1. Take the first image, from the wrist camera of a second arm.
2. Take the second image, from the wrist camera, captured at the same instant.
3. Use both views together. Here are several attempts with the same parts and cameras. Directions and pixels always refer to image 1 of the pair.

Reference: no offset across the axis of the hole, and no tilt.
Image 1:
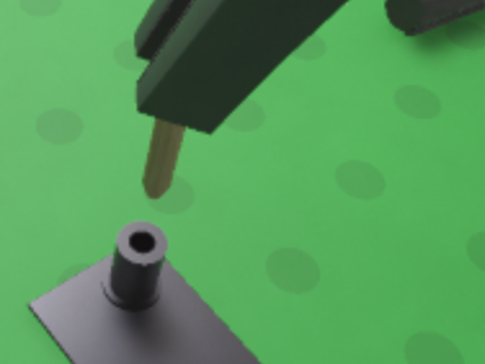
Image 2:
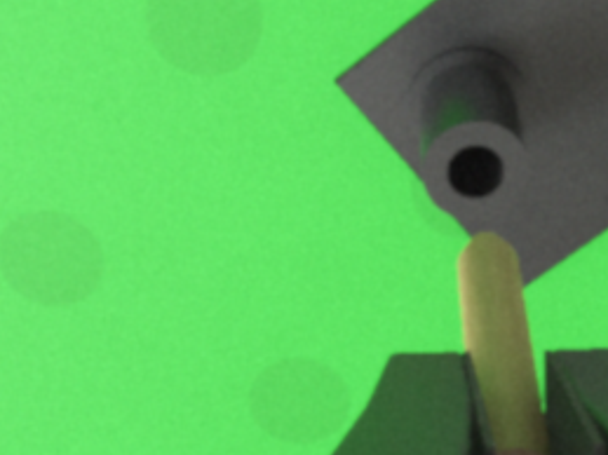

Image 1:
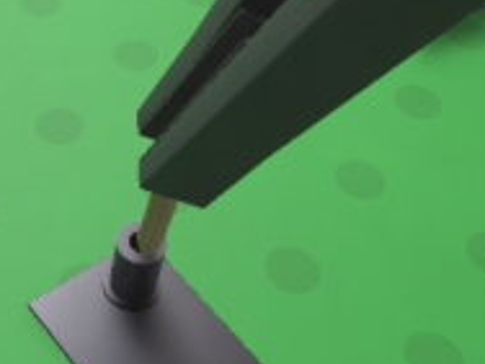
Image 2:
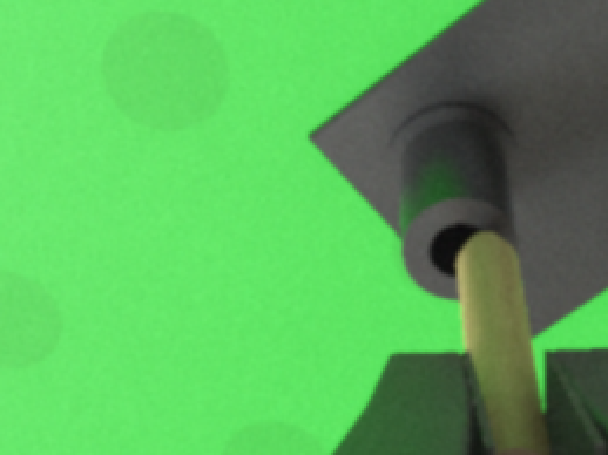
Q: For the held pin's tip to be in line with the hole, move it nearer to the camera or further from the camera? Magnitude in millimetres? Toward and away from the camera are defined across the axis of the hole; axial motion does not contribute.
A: 2.8 mm further
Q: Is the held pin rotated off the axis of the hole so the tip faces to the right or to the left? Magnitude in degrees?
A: 2.7° left
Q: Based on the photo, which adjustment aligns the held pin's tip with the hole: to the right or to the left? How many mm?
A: 1.8 mm left
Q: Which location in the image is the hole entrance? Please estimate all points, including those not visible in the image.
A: (142, 242)
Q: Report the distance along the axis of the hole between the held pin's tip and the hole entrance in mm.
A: 1.6 mm

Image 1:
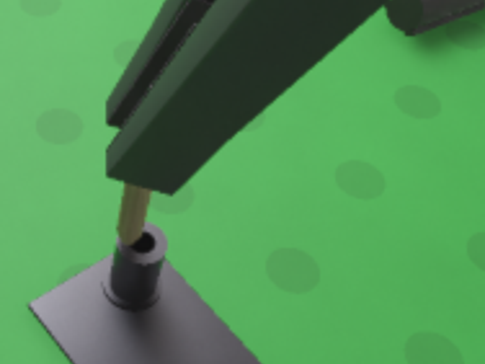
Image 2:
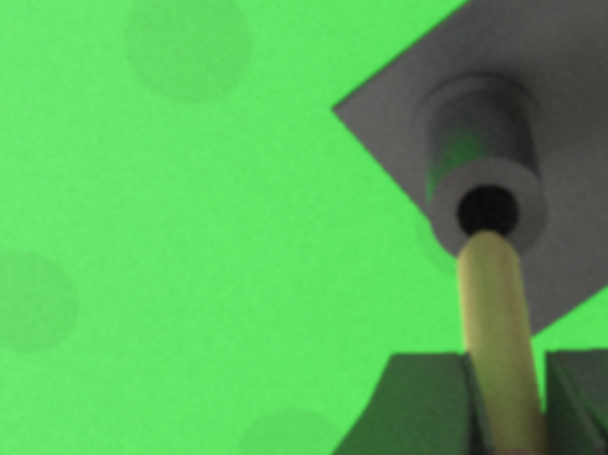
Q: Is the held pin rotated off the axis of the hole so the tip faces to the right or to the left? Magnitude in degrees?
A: 0.2° right
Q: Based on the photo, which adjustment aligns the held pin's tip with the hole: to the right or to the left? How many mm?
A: 4.3 mm right
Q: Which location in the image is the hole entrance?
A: (142, 242)
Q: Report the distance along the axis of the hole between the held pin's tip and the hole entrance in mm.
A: 1.2 mm

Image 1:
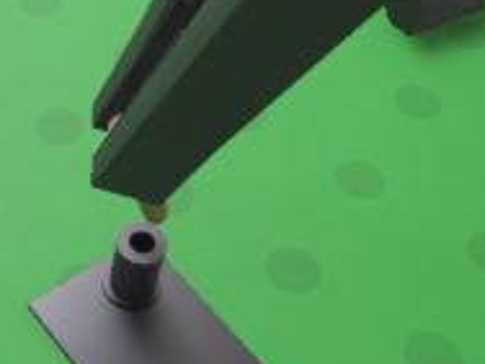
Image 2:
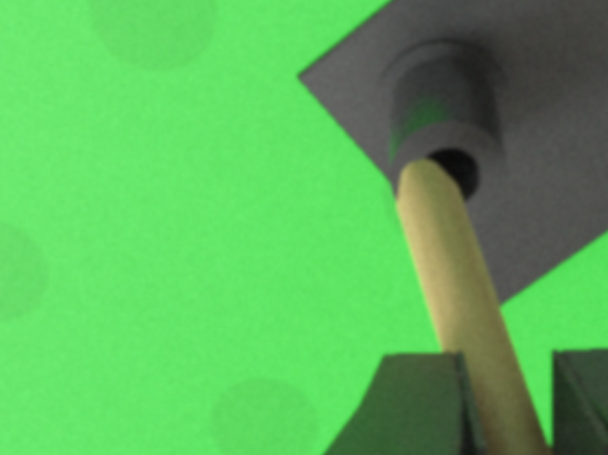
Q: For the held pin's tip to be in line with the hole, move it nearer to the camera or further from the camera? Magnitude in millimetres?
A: 4.6 mm nearer
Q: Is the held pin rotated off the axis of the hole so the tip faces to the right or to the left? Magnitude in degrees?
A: 14.1° right
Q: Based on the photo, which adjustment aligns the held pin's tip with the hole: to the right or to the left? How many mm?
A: 2.8 mm left
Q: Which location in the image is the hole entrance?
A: (142, 242)
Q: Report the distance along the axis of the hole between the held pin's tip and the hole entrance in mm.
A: 7.5 mm

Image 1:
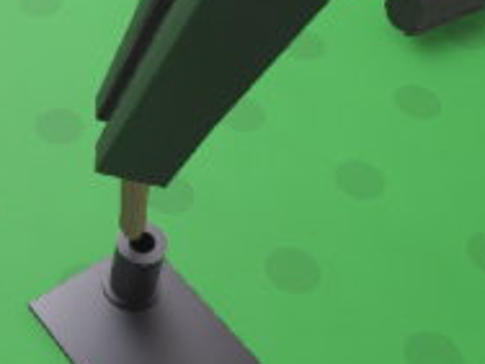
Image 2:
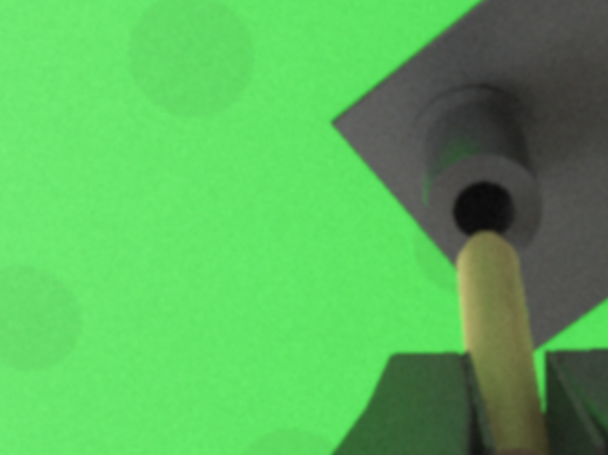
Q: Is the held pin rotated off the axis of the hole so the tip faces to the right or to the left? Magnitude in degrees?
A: 4.7° right
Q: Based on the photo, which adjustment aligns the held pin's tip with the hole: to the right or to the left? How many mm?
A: 3.4 mm right
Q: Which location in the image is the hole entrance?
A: (142, 242)
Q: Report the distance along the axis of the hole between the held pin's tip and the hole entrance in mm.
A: 4.2 mm

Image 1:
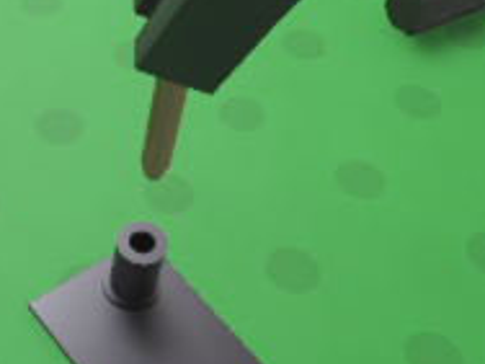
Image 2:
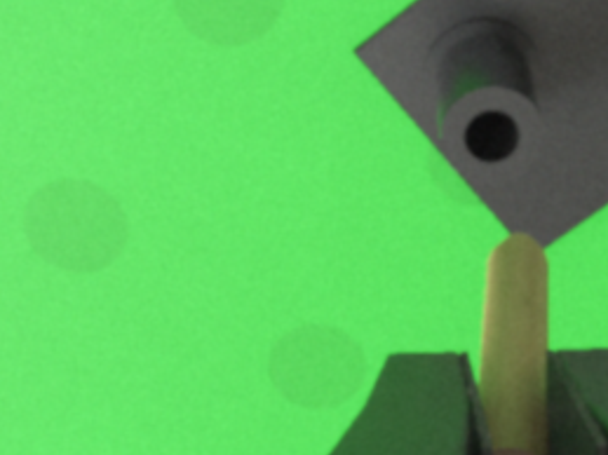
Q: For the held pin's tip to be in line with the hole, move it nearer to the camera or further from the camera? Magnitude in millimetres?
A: 1.7 mm further
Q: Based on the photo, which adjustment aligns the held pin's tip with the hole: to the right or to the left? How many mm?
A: 1.3 mm right
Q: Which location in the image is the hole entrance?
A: (142, 242)
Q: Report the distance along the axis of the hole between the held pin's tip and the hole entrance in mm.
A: 33.6 mm
